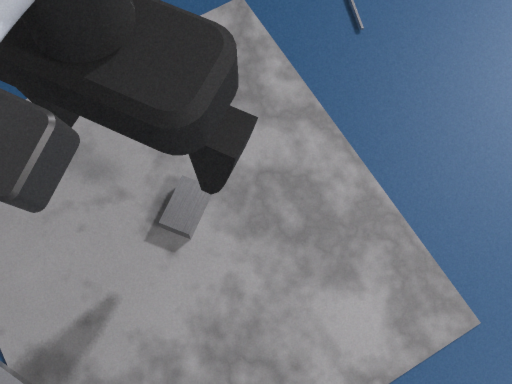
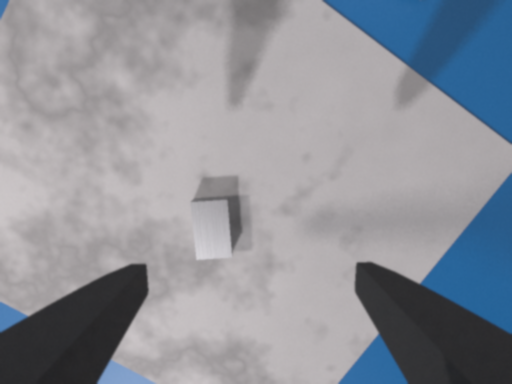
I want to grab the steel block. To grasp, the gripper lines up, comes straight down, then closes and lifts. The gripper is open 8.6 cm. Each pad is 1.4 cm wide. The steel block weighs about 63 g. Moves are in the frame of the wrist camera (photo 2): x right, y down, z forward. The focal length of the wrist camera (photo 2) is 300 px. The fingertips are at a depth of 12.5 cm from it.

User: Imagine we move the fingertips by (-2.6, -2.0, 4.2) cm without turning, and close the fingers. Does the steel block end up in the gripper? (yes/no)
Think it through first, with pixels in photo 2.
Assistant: Open fingertips: (127, 219) and (282, 218)
Their height above the table: 1.8 cm
Way in: clear.
Between the pads: nothing. They close 0.8 cm short of it.
Answer: no
